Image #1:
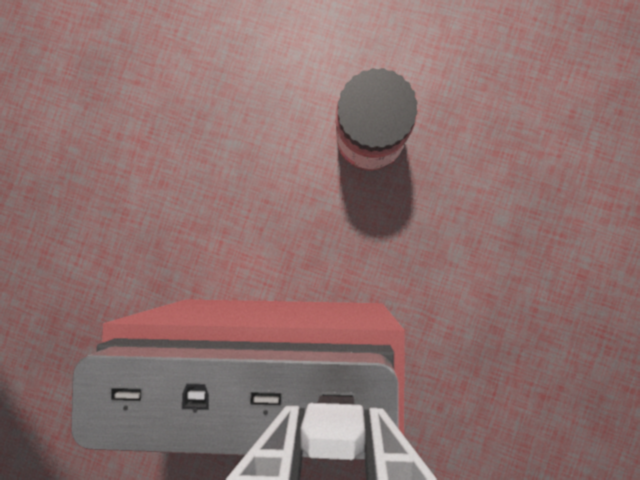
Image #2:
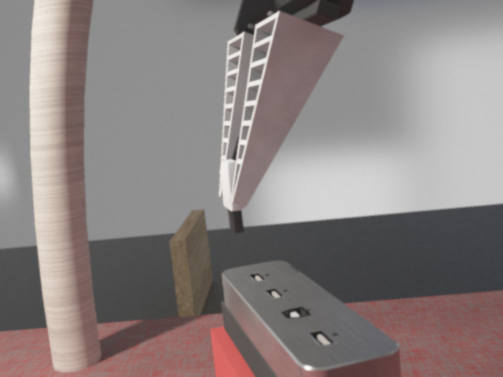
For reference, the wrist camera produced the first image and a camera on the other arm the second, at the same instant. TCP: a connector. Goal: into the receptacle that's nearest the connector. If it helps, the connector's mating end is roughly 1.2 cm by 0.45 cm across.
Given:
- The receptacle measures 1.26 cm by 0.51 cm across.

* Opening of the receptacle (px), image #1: (337, 401)
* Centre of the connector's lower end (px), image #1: (336, 402)
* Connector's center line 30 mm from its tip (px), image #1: (332, 439)
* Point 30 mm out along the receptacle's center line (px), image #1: (336, 431)
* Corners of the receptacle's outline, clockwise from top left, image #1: (321, 394), (353, 395), (353, 408), (321, 407)
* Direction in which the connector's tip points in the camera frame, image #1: [0.07, 0.05, 1.00]
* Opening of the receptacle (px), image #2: (257, 277)
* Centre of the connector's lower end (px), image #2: (236, 230)
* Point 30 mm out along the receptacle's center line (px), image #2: (251, 220)
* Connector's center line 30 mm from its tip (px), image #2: (230, 172)
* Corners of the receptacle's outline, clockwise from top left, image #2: (249, 274), (258, 273), (265, 279), (255, 281)
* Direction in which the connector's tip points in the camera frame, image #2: [0.11, 0.98, 0.18]
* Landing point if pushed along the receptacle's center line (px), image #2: (242, 280)
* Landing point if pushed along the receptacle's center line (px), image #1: (337, 380)

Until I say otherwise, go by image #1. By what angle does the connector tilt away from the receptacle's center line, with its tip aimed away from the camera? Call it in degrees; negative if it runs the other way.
+1

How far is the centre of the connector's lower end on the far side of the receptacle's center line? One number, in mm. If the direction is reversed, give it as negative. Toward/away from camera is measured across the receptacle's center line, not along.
-8.1

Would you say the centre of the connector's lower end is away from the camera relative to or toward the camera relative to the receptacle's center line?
Toward

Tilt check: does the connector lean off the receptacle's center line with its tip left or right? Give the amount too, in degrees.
Right, 1°

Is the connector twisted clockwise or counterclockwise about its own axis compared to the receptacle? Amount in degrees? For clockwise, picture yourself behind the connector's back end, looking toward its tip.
0°

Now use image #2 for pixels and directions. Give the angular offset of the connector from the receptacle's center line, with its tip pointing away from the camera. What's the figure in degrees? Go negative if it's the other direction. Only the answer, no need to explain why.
+1
